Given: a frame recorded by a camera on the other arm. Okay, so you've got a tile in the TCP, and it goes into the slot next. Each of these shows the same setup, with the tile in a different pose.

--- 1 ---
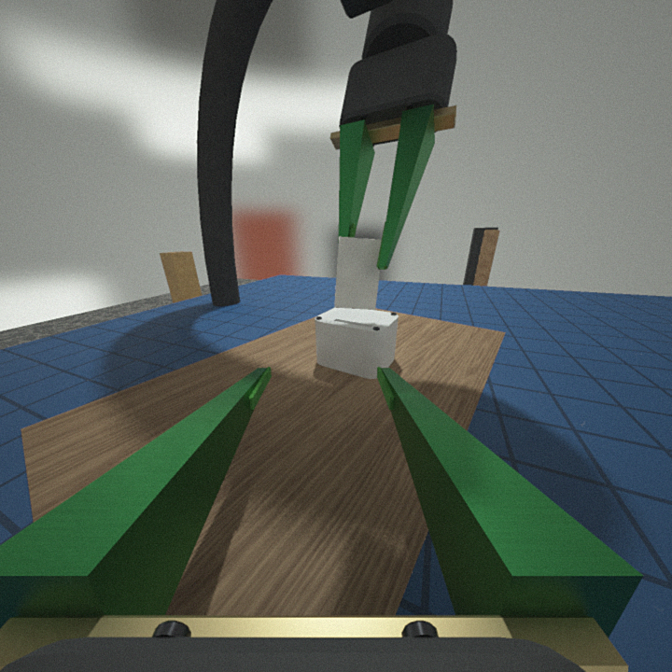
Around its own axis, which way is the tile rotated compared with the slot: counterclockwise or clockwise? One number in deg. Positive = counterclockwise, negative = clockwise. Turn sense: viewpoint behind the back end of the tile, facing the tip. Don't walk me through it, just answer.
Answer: 32
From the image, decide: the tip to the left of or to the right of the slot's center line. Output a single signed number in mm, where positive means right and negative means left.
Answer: 1.3
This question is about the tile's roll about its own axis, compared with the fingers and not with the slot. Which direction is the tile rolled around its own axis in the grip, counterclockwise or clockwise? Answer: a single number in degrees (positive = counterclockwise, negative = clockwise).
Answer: 28
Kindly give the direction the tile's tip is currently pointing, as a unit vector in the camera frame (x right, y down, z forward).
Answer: [-0.06, 0.95, 0.32]
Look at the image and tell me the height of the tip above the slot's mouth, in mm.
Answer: 11.6 mm

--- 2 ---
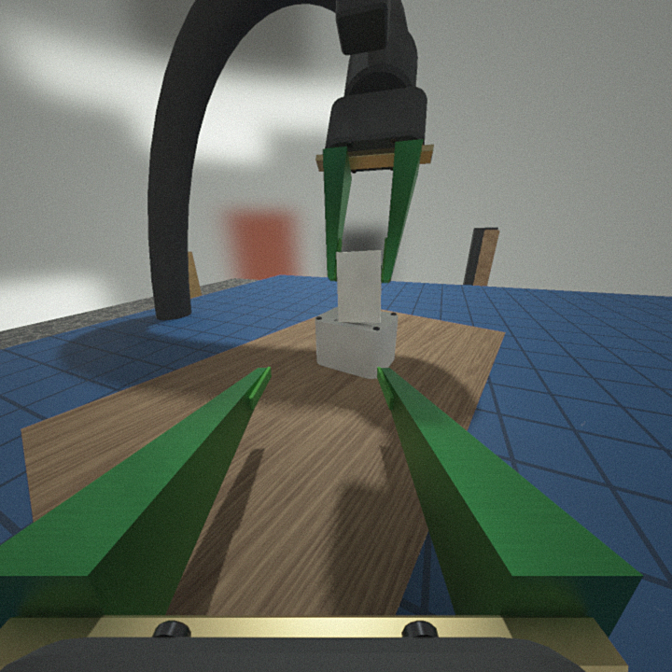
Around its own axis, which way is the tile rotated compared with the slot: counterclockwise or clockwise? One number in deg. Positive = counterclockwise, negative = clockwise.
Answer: 14
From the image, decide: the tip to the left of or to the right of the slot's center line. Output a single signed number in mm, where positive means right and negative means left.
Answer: 5.1
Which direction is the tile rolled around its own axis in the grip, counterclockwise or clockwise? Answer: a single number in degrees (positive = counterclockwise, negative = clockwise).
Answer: -3
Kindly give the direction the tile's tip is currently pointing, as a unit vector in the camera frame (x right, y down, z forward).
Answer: [0.03, 0.96, 0.26]
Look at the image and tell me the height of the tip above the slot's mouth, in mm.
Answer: 3.0 mm

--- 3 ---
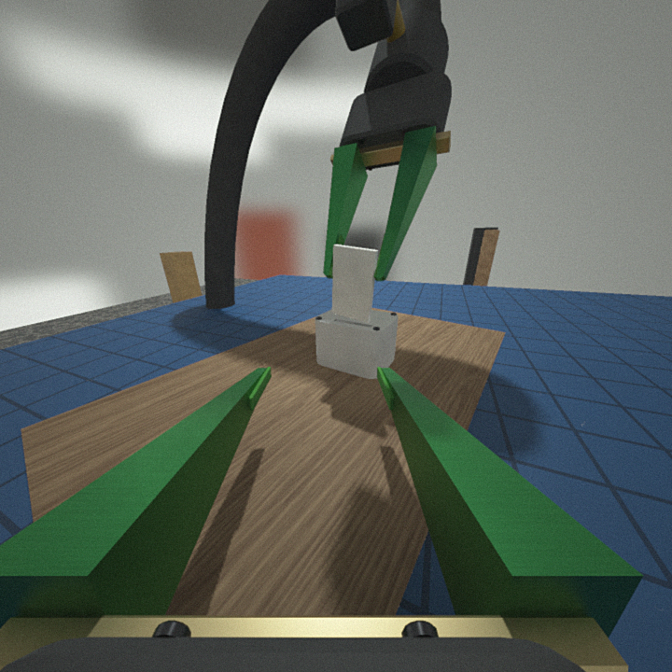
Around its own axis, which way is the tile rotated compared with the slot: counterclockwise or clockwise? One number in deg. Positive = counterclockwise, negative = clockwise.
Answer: -3
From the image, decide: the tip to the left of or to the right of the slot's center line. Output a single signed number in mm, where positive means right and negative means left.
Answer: -1.9
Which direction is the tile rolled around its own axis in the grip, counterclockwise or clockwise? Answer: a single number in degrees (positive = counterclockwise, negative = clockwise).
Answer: -5
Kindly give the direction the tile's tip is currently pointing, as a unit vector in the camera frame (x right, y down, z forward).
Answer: [-0.02, 0.86, 0.51]
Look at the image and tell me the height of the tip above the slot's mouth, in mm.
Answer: 6.2 mm

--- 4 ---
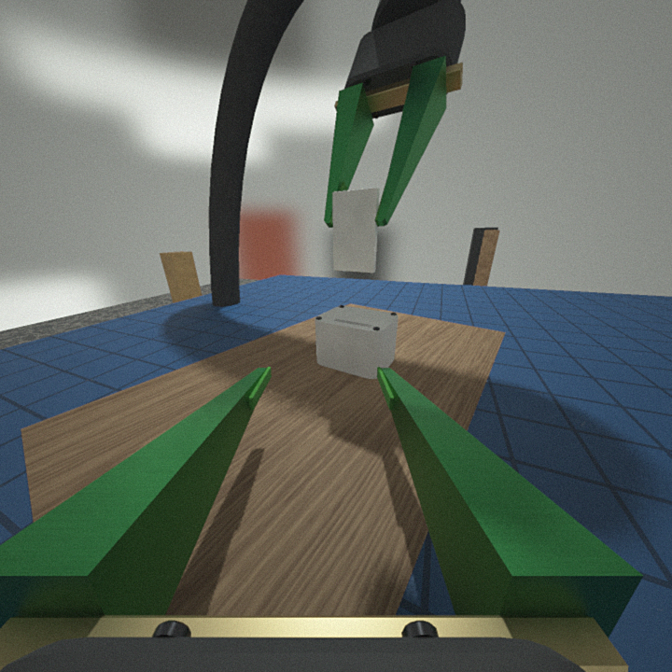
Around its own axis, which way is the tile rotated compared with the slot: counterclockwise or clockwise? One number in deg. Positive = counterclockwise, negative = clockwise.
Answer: 0
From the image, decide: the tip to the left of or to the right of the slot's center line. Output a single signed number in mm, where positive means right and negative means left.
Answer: 0.0
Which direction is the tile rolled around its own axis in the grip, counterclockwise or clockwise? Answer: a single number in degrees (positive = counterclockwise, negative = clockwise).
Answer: 0
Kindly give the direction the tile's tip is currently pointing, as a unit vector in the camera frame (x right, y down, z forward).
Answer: [0.01, 0.92, 0.39]
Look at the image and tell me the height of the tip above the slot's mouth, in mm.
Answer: 41.4 mm

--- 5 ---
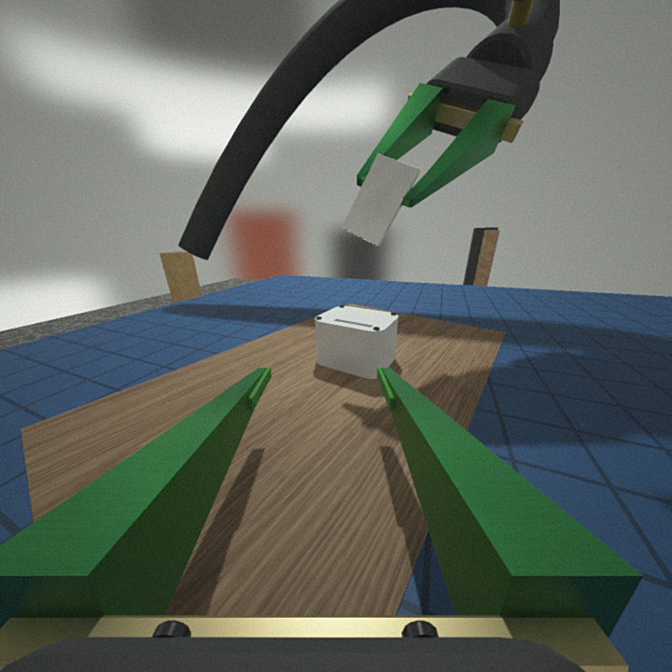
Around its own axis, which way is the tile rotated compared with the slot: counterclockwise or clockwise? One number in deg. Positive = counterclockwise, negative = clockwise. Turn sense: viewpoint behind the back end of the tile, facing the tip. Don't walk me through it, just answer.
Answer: 0
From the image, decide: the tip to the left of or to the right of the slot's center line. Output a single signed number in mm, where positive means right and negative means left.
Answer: 4.1
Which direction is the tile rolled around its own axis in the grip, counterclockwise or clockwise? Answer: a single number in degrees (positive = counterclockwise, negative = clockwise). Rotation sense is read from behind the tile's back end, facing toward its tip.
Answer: 0
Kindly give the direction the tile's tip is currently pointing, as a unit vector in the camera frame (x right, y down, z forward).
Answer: [-0.46, 0.83, 0.30]
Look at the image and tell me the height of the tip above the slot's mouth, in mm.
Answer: 65.2 mm
